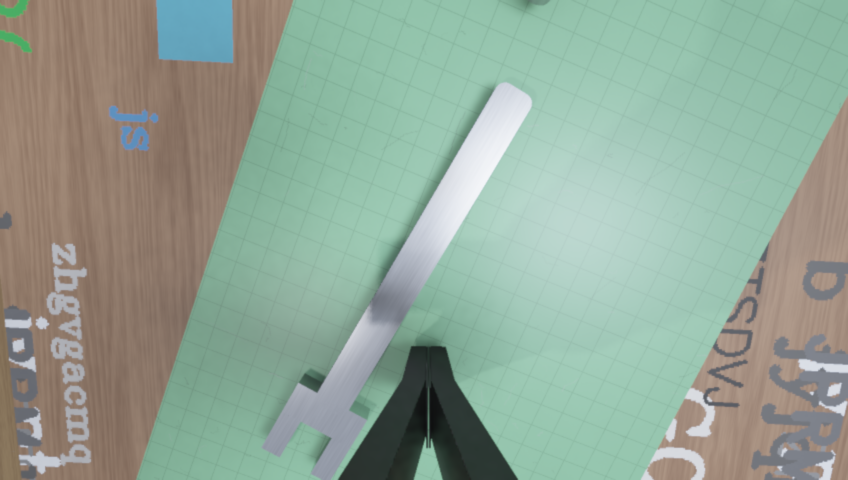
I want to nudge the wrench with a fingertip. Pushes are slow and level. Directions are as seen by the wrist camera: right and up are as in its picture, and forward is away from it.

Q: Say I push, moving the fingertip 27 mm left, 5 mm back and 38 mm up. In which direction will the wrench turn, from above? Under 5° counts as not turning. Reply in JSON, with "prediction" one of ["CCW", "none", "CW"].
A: {"prediction": "CW"}
